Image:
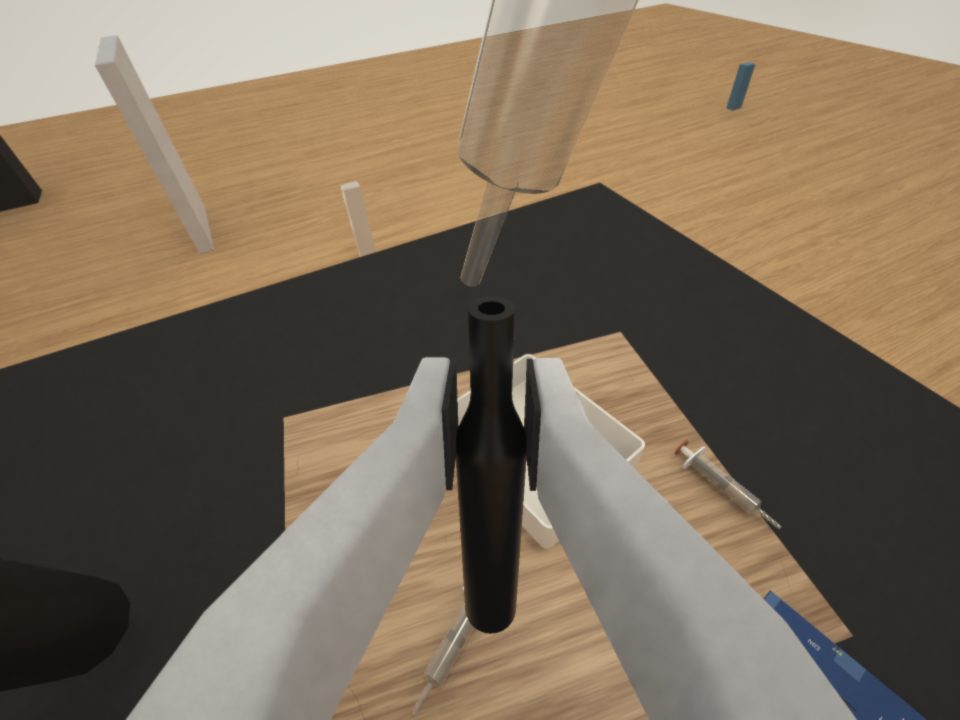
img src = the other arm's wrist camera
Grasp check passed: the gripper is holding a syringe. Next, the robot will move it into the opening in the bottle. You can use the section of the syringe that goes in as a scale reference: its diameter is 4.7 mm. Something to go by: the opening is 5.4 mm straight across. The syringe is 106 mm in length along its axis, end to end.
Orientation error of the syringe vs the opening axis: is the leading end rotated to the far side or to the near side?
far side
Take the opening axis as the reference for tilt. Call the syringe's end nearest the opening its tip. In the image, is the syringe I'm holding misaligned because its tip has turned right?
No
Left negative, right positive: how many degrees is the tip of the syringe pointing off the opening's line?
-16°
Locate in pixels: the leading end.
(470, 279)
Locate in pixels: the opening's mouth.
(491, 308)
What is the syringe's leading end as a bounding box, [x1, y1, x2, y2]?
[460, 272, 480, 286]
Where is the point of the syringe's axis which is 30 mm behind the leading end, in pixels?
(523, 120)
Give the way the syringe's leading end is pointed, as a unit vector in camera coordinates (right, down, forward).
[-0.26, 0.61, 0.75]
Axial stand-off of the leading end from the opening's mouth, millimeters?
6 mm
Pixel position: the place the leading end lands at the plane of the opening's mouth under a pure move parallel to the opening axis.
(471, 309)
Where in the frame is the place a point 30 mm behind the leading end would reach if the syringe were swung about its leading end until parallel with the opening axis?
(465, 96)
